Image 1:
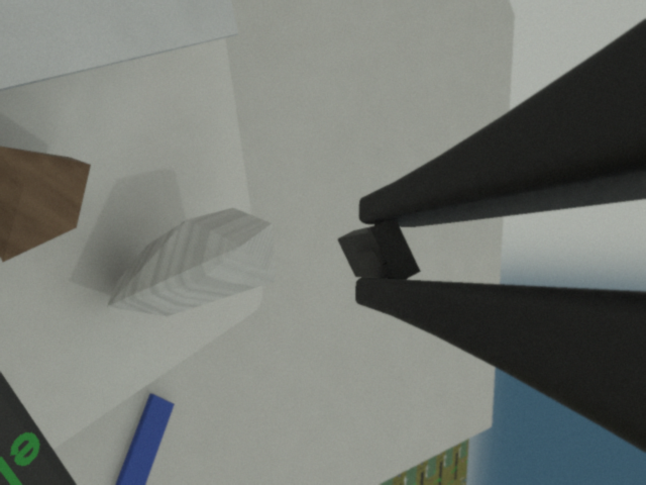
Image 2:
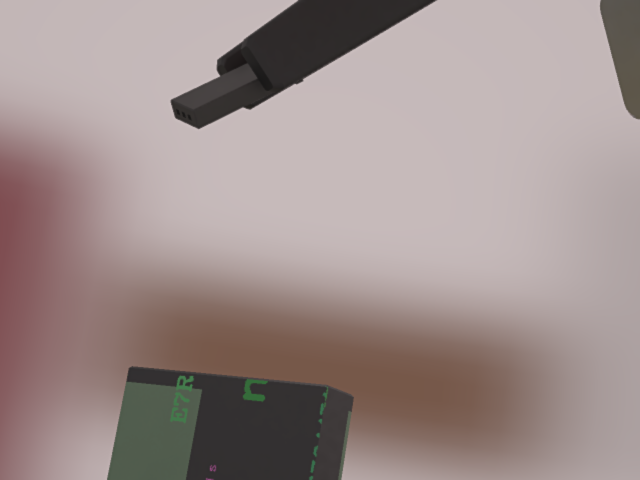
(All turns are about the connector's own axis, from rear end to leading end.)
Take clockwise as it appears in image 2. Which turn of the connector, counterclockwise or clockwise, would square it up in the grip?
Counterclockwise
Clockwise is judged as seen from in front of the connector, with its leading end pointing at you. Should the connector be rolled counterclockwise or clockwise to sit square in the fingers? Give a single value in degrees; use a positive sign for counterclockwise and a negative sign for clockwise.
29
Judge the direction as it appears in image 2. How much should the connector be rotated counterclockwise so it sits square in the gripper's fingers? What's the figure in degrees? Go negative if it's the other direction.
29
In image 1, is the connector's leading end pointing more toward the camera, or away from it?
Away
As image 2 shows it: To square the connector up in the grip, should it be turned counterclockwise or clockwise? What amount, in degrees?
Counterclockwise, 29 degrees
